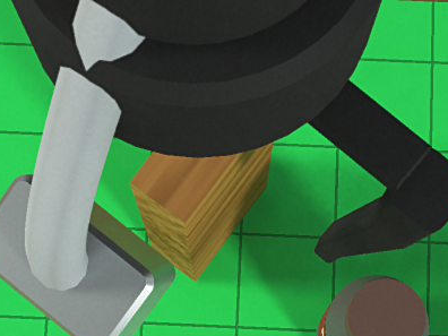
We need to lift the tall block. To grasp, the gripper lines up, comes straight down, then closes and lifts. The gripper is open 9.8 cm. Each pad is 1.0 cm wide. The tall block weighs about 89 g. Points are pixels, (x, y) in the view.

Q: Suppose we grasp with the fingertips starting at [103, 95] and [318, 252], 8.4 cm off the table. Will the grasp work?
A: Yes
